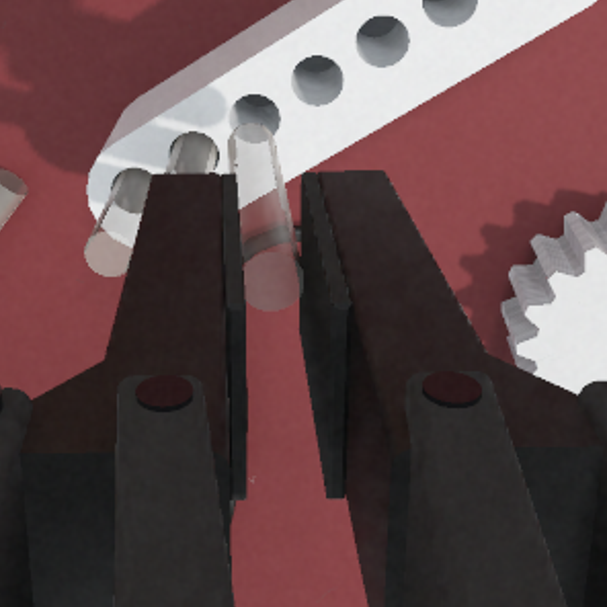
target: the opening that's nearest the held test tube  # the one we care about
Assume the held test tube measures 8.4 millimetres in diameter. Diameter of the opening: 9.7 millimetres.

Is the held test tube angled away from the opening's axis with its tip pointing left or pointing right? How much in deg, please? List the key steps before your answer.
Tip at [251, 143]
50 mm back along its center line: [270, 272]
If it were straight, that would be at [231, 269]
The difference has a component of 39.0 px right
At about 7.71 px/mm, that's 39.0 / 7.71 = 5.1 mm
Its back end leans asin(5.1 / 50) = 6° that way, so its tip points left
Answer: 6° left
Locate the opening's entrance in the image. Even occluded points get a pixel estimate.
[254, 118]
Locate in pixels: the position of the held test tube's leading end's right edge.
[272, 146]
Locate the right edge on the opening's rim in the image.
[280, 122]
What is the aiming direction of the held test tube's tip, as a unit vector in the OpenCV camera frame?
[-0.01, -0.34, 0.94]
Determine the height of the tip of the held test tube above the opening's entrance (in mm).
14.0
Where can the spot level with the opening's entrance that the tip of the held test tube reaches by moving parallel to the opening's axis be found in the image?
[254, 119]
